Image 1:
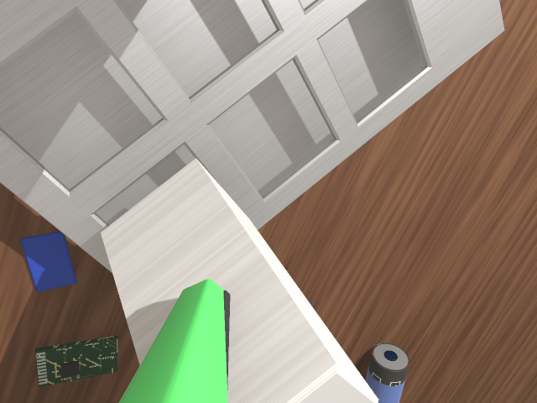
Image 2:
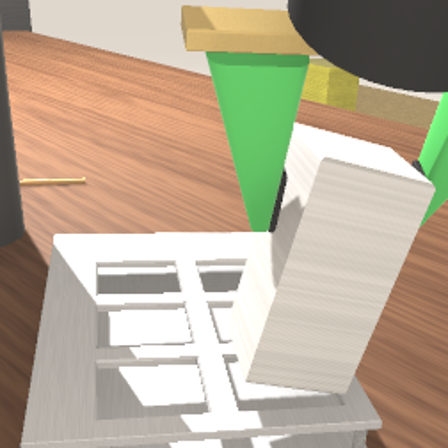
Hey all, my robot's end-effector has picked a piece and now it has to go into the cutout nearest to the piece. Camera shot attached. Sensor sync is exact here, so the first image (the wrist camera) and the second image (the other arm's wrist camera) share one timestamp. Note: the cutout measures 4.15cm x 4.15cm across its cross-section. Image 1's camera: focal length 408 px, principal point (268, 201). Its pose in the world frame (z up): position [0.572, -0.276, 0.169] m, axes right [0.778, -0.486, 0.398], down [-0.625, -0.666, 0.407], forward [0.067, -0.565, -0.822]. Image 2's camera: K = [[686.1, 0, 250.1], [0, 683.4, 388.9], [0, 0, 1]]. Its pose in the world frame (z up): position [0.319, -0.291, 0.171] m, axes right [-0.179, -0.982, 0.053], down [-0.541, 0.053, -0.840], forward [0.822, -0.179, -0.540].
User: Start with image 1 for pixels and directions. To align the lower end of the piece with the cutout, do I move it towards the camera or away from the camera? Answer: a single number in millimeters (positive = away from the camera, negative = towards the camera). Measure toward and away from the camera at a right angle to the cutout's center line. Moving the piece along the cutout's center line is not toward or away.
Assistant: 0.3

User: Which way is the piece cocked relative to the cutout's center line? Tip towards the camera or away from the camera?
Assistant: towards

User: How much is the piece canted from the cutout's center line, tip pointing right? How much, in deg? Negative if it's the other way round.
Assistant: -1

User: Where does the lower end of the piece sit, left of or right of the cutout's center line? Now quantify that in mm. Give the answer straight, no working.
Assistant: 1.2 mm right

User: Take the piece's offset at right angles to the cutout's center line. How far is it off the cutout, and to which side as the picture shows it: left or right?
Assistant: 1.2 mm to the right

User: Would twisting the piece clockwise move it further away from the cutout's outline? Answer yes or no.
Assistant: No

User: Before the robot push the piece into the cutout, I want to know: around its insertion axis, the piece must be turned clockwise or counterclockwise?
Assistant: Clockwise
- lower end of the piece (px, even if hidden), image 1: (181, 223)
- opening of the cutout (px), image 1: (174, 216)
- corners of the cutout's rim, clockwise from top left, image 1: (94, 215), (184, 145), (242, 217), (165, 278)
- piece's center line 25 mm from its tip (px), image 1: (204, 267)
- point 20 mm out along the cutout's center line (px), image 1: (186, 240)
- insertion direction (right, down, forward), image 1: [-0.40, -0.41, 0.82]
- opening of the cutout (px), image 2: (282, 378)
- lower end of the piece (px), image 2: (283, 360)
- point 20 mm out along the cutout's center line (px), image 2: (286, 335)
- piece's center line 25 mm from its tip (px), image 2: (302, 307)
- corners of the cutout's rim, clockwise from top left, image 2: (224, 355), (317, 351), (345, 404), (240, 410)
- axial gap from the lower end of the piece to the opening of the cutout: 7.7 mm
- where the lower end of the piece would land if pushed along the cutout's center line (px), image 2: (281, 377)
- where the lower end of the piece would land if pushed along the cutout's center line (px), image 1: (177, 214)
